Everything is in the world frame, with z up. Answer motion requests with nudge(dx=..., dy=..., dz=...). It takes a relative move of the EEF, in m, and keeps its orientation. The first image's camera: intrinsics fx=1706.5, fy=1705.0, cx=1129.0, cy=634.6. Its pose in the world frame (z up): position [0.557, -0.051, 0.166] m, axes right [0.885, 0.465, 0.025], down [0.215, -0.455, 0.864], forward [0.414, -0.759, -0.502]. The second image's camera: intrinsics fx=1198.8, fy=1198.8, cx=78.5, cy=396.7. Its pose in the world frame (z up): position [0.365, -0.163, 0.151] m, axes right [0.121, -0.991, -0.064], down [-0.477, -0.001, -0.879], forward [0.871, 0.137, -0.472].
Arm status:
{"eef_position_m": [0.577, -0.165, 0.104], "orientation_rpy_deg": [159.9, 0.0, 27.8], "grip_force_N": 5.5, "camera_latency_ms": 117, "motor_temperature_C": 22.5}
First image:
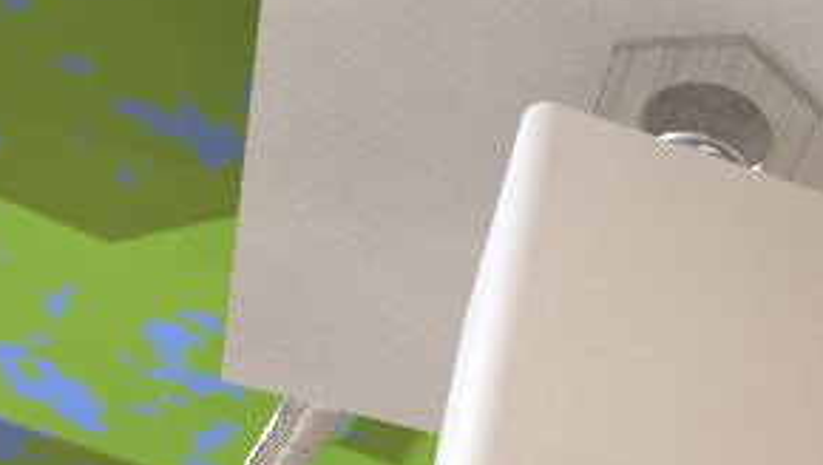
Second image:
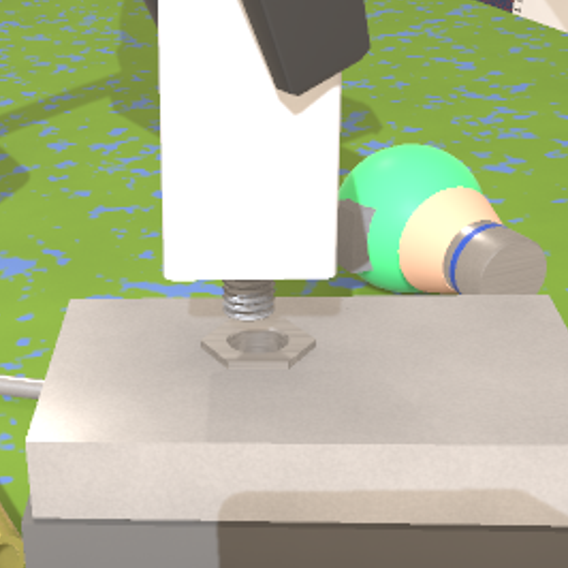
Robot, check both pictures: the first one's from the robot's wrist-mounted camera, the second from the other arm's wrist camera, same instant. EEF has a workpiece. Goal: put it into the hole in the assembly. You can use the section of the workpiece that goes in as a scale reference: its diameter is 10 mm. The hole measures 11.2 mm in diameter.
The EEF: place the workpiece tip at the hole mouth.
nudge(dx=0.001, dy=-0.002, dz=-0.007)
